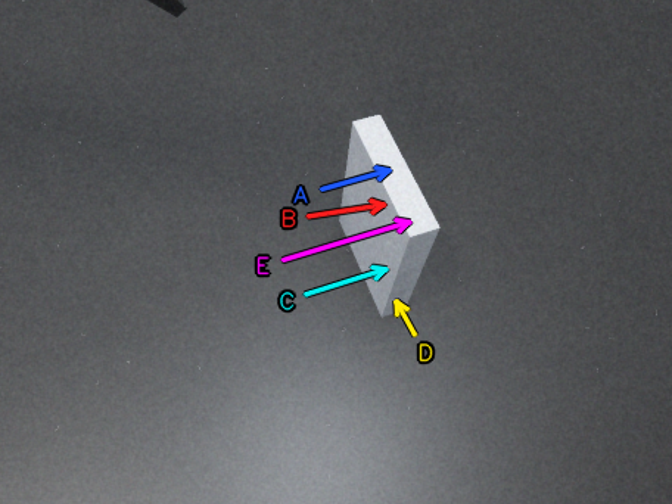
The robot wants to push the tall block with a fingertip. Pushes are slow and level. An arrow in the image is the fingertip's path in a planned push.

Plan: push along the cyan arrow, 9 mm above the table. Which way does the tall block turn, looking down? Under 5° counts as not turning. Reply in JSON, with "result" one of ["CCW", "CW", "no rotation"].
{"result": "CCW"}
